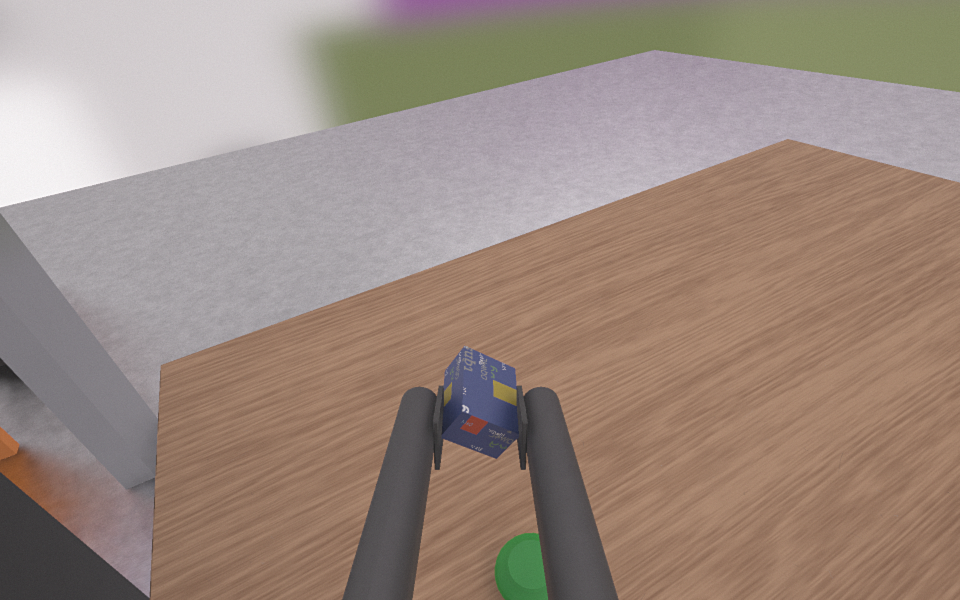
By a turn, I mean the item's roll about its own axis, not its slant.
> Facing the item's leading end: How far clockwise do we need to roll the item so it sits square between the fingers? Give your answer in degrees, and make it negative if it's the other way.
31
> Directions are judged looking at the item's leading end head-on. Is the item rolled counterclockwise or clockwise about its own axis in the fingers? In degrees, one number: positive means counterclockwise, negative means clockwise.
31
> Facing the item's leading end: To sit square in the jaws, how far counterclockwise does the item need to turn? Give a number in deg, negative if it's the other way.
-31
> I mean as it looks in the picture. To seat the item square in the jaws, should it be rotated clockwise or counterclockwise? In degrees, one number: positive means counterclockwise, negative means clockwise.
31
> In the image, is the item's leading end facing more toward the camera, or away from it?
Away
